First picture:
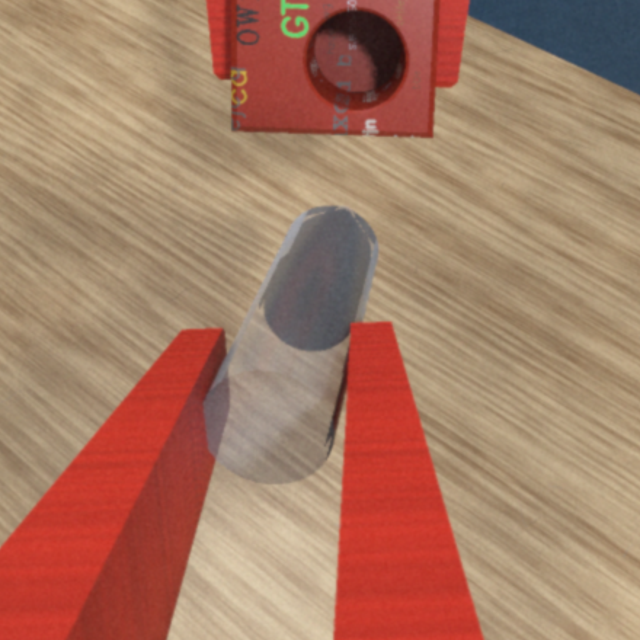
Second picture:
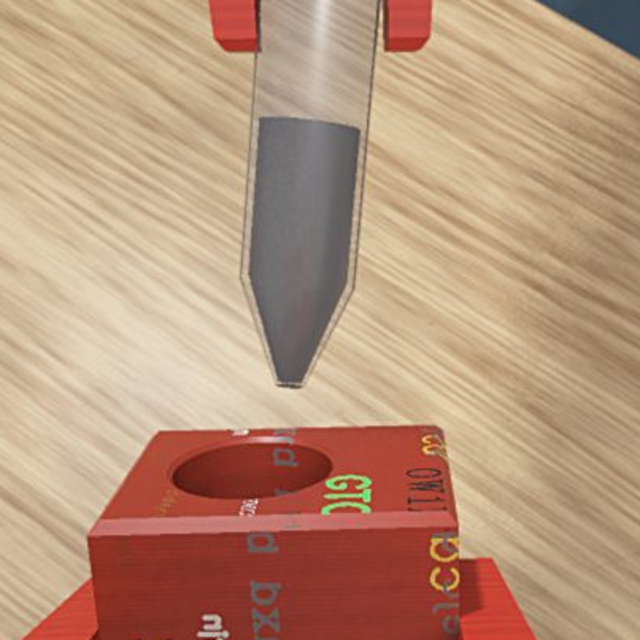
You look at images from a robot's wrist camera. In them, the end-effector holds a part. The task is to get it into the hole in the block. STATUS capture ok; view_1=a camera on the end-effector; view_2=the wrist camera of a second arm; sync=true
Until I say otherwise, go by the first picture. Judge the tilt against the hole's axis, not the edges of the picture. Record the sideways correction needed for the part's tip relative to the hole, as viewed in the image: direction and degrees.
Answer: Left, 7°
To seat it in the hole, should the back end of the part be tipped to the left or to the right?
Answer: right
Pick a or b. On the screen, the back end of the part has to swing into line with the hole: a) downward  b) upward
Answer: b
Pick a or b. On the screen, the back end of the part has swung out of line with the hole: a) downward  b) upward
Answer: a
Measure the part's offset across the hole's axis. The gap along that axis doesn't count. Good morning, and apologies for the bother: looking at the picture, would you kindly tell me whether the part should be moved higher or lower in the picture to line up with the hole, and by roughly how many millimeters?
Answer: Higher, by 34 mm
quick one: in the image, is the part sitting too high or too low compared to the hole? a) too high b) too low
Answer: b
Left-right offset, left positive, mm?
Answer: 3 mm
